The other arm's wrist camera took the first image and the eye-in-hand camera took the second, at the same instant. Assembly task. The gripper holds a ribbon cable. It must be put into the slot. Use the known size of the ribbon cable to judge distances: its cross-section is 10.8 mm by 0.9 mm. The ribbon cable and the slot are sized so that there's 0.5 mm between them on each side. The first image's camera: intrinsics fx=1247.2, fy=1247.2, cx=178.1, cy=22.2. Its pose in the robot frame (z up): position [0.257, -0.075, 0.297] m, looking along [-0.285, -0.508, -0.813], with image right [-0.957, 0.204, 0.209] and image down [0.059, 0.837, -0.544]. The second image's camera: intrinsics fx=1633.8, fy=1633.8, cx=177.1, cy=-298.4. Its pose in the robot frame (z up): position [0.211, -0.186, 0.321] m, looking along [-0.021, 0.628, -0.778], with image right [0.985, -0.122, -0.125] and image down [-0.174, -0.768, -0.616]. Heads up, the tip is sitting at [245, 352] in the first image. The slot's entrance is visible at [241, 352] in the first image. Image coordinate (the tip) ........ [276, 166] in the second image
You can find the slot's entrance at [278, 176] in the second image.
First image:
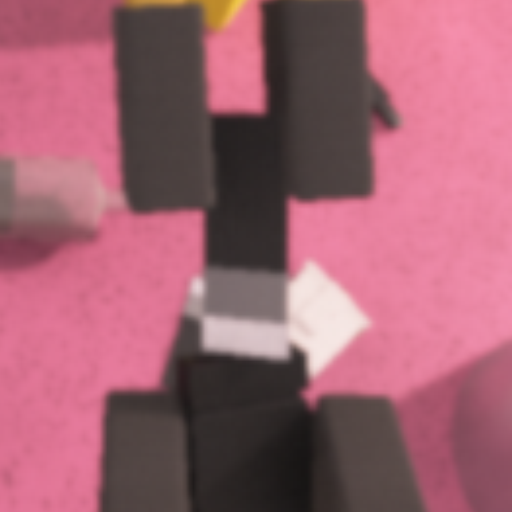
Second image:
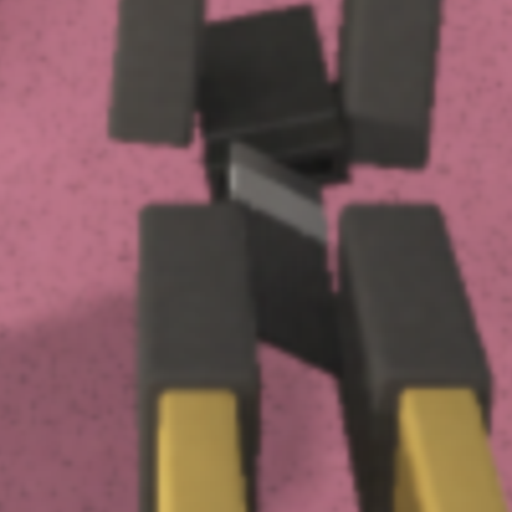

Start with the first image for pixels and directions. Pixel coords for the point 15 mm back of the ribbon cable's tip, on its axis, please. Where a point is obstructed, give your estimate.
[244, 228]
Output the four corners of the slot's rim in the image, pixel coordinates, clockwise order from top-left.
[193, 357], [283, 344], [289, 347], [198, 361]
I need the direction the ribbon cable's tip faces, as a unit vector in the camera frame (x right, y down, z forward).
[0.01, 1.00, 0.02]
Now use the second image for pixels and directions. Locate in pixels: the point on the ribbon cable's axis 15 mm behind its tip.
[283, 255]
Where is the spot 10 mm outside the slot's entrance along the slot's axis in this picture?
[287, 233]
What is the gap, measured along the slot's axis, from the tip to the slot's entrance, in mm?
0.4
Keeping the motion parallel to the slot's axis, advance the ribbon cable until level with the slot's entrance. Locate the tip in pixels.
[276, 164]
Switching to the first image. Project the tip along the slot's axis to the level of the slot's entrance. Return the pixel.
[246, 356]
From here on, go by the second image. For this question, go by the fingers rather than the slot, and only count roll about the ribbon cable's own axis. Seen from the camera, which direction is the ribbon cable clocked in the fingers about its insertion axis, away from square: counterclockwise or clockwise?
clockwise
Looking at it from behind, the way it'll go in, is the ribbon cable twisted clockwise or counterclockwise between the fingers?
clockwise
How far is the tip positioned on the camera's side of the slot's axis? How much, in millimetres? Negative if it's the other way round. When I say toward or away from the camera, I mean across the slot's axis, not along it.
1.5
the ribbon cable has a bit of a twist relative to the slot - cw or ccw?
cw
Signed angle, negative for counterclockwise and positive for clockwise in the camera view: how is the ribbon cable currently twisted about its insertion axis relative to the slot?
42°
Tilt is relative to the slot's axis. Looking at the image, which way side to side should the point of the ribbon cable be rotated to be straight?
Left
